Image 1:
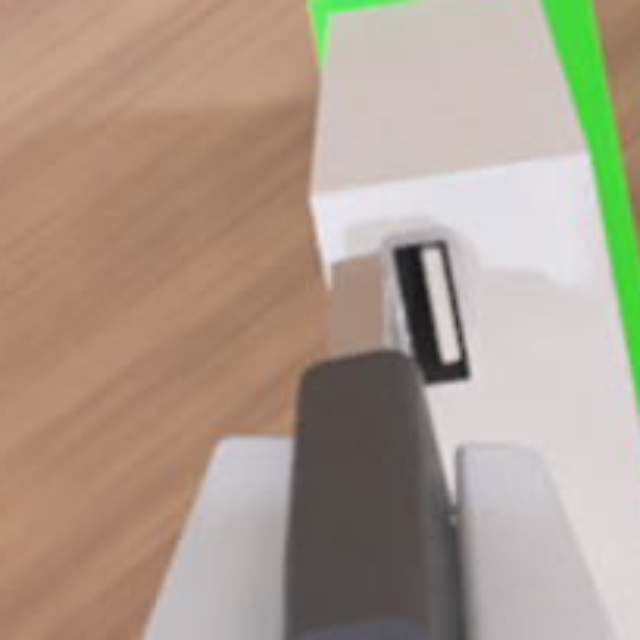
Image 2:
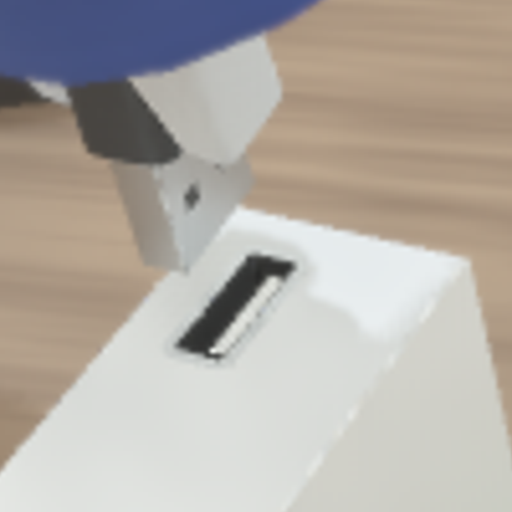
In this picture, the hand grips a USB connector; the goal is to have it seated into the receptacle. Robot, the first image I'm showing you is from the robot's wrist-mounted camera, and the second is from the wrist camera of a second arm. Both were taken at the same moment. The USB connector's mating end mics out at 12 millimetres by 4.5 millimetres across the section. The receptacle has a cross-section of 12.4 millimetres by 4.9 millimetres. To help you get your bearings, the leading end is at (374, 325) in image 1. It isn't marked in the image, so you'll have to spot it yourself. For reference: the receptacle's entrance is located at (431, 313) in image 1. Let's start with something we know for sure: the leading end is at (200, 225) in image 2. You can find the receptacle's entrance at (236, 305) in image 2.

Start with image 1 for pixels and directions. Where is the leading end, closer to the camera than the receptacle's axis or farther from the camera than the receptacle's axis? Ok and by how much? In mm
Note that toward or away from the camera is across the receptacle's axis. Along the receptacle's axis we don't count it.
closer, 2.5 mm
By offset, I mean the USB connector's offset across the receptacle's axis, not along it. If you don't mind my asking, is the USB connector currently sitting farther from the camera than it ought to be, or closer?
closer
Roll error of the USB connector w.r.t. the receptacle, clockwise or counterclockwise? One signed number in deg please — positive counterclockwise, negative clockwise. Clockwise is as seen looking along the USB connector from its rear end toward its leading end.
3
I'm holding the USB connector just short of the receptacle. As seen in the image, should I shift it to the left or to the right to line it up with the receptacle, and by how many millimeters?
To the right, 4.8 mm
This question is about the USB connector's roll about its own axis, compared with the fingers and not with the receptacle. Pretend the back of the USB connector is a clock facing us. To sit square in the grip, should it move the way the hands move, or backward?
It should move the way the hands move, 13°.
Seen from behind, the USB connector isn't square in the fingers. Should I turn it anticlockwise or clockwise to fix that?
clockwise
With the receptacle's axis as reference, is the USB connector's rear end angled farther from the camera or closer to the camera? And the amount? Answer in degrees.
0°
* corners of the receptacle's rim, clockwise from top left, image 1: (389, 246), (446, 238), (473, 380), (416, 388)
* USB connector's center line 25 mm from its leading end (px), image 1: (376, 618)
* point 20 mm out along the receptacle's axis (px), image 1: (444, 515)
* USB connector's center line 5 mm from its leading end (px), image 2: (186, 179)
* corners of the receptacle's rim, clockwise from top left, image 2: (250, 252), (299, 264), (222, 361), (172, 348)
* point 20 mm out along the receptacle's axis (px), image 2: (179, 115)
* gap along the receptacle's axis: 5.1 mm
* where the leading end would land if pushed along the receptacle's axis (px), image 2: (214, 270)
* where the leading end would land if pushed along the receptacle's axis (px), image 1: (374, 283)
